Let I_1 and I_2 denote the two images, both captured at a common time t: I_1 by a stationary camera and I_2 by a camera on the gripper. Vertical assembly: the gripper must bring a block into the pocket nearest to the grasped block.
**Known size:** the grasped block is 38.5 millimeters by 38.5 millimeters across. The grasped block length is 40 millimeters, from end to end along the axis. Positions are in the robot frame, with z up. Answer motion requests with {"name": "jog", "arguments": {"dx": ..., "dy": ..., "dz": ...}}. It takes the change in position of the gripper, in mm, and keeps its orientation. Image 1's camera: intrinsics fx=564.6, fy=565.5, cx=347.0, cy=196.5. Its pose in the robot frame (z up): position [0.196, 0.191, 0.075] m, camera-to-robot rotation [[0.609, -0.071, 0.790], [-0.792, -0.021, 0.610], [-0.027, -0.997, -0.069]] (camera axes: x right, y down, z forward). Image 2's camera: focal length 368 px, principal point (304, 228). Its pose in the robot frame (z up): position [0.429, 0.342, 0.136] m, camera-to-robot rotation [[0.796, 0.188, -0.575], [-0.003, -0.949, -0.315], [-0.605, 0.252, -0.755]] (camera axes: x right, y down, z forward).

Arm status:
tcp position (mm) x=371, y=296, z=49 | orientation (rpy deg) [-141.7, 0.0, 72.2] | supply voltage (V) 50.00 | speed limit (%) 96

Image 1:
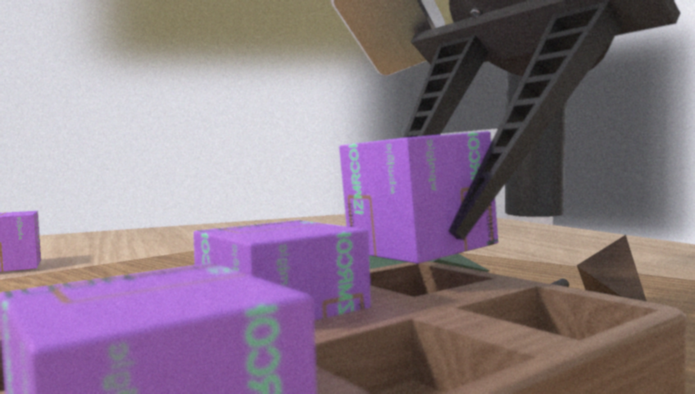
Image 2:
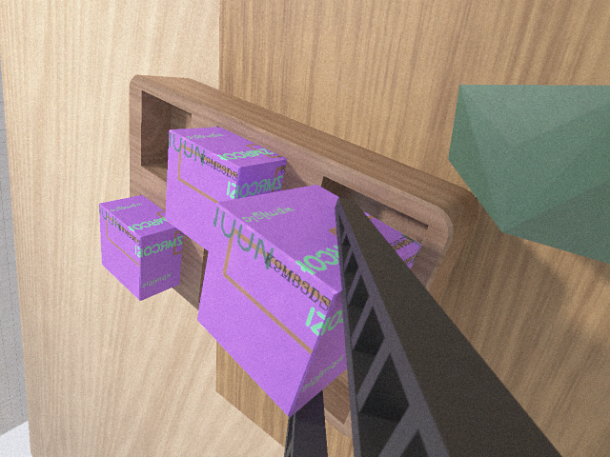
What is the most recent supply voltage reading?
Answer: 50.00 V

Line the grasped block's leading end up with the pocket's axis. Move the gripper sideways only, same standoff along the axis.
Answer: {"name": "jog", "arguments": {"dx": -3, "dy": 1, "dz": 0}}
